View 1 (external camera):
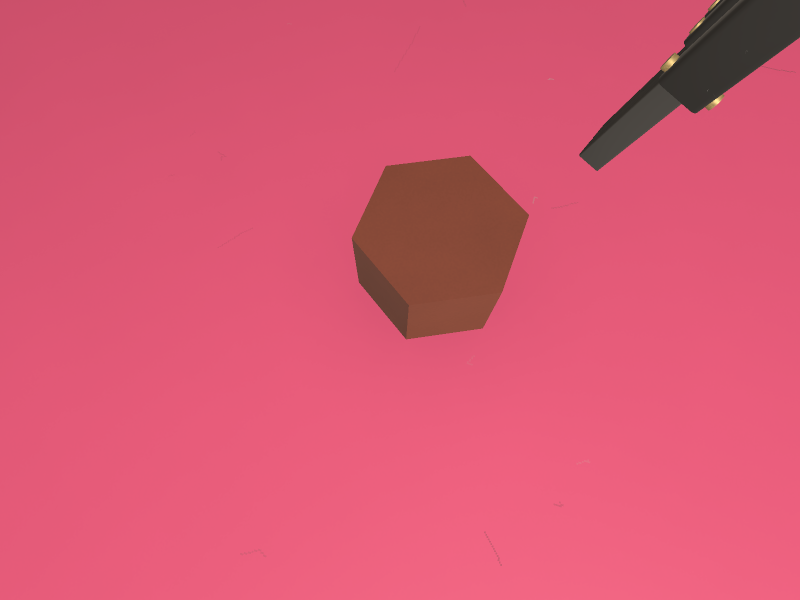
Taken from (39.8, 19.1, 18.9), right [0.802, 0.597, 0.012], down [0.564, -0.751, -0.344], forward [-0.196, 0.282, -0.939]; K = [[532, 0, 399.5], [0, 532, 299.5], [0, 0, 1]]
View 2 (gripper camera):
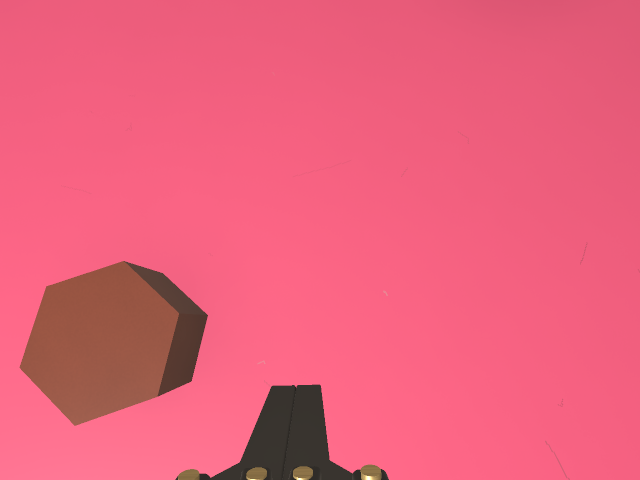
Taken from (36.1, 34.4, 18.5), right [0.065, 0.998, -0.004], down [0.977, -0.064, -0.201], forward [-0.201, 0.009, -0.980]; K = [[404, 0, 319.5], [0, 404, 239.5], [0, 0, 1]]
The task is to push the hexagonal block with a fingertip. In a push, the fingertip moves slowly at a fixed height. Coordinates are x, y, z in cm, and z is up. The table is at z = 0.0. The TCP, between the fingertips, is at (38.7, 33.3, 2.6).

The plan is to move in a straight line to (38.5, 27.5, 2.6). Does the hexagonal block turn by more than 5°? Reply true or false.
true
